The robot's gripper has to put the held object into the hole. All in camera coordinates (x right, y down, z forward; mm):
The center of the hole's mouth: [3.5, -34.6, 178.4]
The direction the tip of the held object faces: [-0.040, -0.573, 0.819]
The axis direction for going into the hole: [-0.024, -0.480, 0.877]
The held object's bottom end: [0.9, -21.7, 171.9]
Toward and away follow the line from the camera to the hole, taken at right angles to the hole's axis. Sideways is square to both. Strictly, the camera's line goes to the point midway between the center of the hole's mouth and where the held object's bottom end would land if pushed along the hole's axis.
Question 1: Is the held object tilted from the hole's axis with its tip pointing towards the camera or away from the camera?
Towards
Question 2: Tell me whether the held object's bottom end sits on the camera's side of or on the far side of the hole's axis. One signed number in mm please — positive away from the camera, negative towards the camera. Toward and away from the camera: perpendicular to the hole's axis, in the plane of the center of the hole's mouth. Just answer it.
7.9
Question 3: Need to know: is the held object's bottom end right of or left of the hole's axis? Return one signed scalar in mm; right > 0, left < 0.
-3.7
